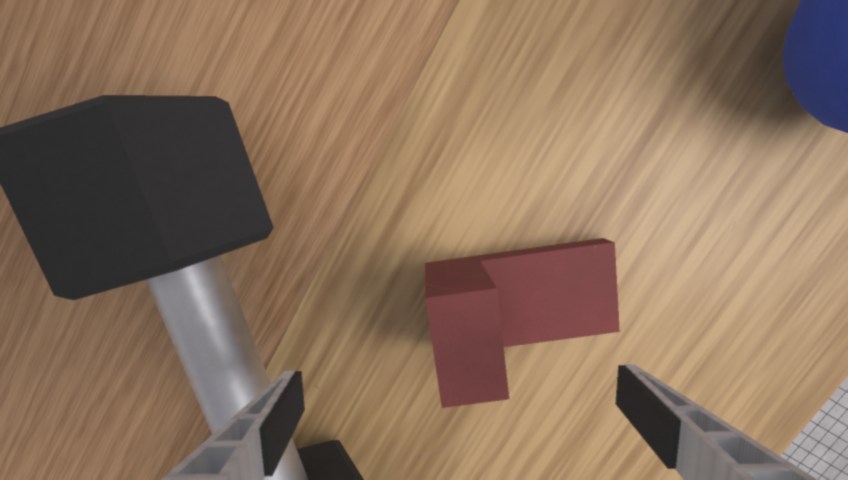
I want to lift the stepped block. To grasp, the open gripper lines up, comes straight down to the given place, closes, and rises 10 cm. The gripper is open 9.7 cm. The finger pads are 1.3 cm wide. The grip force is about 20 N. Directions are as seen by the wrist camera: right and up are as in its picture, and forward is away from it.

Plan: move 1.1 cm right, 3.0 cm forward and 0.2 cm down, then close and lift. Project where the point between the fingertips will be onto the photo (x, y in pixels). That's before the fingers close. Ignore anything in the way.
[480, 362]

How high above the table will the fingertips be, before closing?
2.5 cm

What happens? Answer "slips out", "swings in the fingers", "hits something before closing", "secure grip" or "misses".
secure grip
